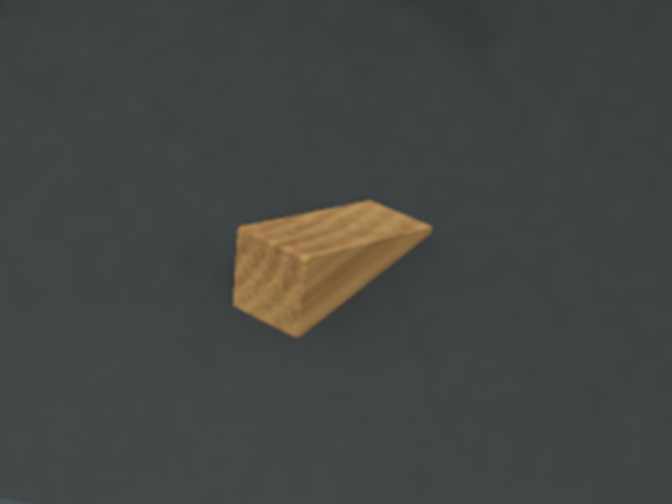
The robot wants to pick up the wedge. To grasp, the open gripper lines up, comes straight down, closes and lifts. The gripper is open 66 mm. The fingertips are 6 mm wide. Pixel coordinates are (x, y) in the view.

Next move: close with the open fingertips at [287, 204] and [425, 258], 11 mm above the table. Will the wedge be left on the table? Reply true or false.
false
